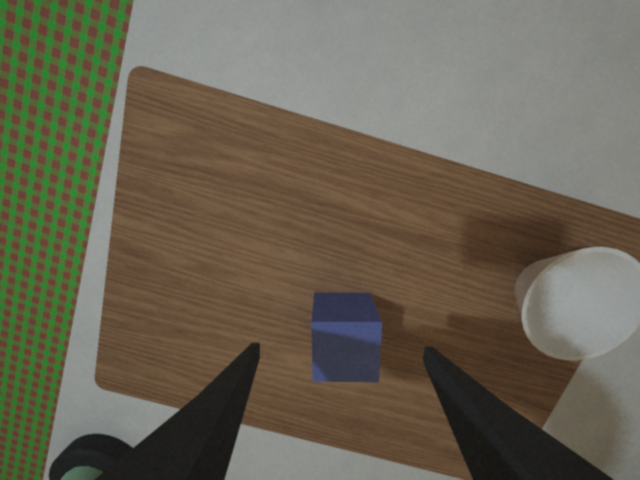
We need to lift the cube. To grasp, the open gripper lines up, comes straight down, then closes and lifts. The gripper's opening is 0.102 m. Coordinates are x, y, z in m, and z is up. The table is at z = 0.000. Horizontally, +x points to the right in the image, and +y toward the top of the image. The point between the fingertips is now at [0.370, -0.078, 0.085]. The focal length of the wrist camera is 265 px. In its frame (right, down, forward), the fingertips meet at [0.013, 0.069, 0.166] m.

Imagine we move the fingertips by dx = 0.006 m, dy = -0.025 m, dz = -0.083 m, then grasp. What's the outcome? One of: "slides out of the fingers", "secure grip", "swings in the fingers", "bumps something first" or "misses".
secure grip

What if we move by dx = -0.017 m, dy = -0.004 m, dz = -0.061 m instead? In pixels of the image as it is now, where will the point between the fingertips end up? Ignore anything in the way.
[317, 310]

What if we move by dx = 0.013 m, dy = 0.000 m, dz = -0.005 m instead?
[360, 346]
